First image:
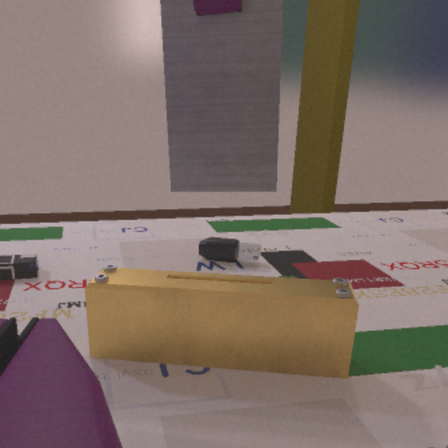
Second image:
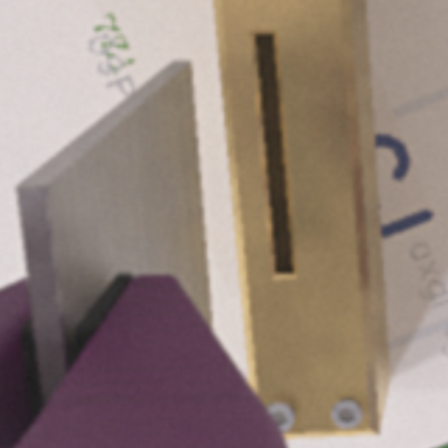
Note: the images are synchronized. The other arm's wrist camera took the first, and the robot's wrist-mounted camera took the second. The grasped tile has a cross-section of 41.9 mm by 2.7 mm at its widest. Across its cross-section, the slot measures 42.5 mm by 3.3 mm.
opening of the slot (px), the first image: [220, 279]
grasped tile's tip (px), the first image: [223, 191]
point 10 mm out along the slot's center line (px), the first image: [220, 255]
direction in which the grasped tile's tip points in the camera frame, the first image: [0.04, 0.89, 0.45]
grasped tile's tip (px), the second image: [194, 201]
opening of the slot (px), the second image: [274, 157]
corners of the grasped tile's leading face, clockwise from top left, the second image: [173, 60], [192, 59], [214, 333], [196, 334]
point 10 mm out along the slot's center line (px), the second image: [265, 167]
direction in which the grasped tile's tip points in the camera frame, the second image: [-0.08, -0.29, 0.95]
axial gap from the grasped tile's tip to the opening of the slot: 34.6 mm
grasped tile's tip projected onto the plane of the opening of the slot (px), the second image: [235, 162]
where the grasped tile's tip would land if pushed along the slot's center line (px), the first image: [220, 273]
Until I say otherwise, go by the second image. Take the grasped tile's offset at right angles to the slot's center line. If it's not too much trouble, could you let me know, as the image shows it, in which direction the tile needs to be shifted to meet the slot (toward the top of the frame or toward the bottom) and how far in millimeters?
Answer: Toward the top of the frame, 0.9 mm
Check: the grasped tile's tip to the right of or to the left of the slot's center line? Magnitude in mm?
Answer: left, 6.8 mm
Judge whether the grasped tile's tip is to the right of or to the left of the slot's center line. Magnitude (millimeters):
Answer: left, 6.8 mm
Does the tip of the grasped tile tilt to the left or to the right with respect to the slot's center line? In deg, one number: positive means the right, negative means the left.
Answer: -3
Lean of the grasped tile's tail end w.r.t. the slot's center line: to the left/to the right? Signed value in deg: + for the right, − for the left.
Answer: 3
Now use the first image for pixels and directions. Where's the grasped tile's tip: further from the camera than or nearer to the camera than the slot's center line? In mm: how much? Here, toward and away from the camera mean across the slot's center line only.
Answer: further, 6.9 mm
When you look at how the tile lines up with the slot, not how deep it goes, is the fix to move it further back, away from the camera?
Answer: No
